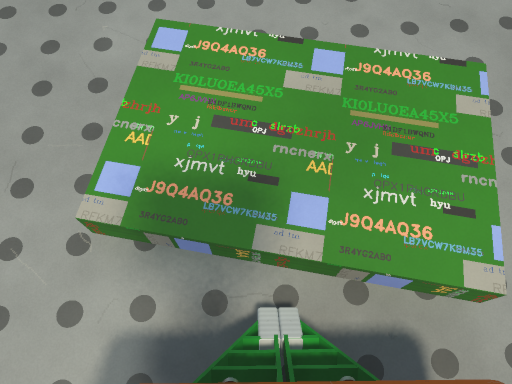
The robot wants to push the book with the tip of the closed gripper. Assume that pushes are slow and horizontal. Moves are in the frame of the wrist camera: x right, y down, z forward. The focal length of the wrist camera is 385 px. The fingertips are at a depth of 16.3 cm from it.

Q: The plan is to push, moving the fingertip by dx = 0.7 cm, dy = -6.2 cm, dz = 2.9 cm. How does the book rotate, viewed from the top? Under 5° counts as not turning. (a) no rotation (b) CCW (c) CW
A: a

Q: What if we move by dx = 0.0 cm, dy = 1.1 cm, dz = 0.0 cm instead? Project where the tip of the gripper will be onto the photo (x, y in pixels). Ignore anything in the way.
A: (277, 341)

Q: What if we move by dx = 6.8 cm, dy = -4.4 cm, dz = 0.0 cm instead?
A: (437, 212)

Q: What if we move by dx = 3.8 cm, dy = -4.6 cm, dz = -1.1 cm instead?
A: (375, 209)

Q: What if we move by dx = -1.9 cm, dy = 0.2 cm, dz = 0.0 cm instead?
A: (231, 321)
